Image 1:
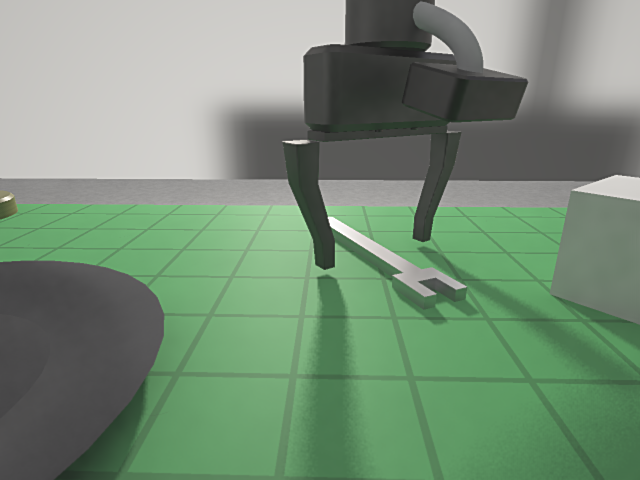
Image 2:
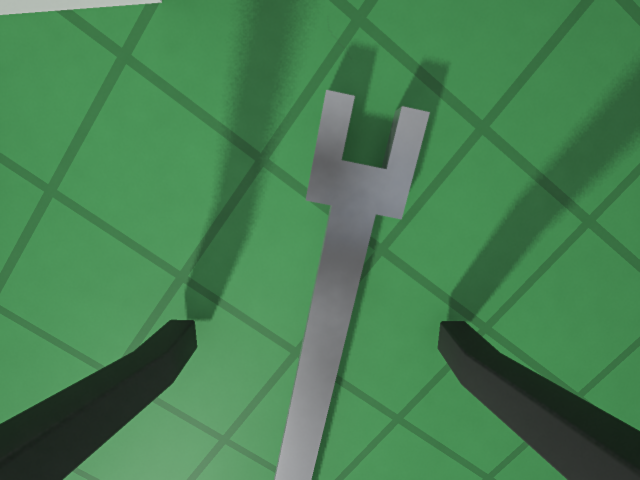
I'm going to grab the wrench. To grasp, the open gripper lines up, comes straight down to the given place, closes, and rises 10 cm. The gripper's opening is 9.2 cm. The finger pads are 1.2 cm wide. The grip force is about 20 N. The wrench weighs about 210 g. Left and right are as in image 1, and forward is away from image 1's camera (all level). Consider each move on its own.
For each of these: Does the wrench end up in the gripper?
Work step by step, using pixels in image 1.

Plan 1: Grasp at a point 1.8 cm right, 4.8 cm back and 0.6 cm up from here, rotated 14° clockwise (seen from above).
Open fingertips: (351, 278) and (468, 259)
Their height above the table: 1.1 cm
Way in: clear.
Between the pads: nothing. They close 0.3 cm short of it.
Answer: No

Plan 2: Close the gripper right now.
Open fingertips: (330, 264) and (417, 240)
Their height above the table: 0.5 cm
Way in: clear.
The fingers overlap it by 0.3 cm from their tips.
Width at the pads: 1.6 cm
Once gripped, the pads press on it head-on.
Weight: about 210 g
Center of mass: (376, 254), 0.3 cm horizontally from the middle of where it's gripped
The pads can hold that.
Answer: Yes

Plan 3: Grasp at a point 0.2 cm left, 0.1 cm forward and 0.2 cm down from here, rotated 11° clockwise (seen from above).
Open fingertips: (321, 262) and (421, 245)
Their height above the table: 0.4 cm
Way in: clear.
The fingers overlap it by 0.5 cm from their tips.
Width at the pads: 1.4 cm
Once gripped, the pads press on it head-on.
Weight: about 210 g
Center of mass: (376, 254), 0.5 cm horizontally from the middle of where it's gripped
The pads can hold that.
Answer: Yes

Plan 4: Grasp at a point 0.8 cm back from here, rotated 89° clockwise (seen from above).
Open fingertips: (341, 239) and (424, 275)
Their height above the table: 0.5 cm
Way in: a finger hits the wrench at (346, 234).
Answer: No

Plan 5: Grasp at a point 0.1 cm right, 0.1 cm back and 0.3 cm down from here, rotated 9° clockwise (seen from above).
Open fingertips: (326, 264) and (423, 245)
Their height above the table: 0.3 cm
Way in: clear.
The fingers overlap it by 0.6 cm from their tips.
Width at the pads: 1.4 cm
Once gripped, the pads press on it head-on.
Weight: about 210 g
Center of mass: (376, 254), 0.2 cm horizontally from the middle of where it's gripped
The pads can hold that.
Answer: Yes

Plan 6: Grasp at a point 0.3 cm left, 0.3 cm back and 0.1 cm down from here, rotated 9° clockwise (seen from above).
Open fingertips: (322, 264) and (420, 245)
Their height above the table: 0.4 cm
Way in: clear.
The fingers overlap it by 0.4 cm from their tips.
Width at the pads: 1.4 cm
Once gripped, the pads press on it head-on.
Weight: about 210 g
Center of mass: (376, 254), 0.1 cm horizontally from the middle of where it's gripped
The pads can hold that.
Answer: Yes
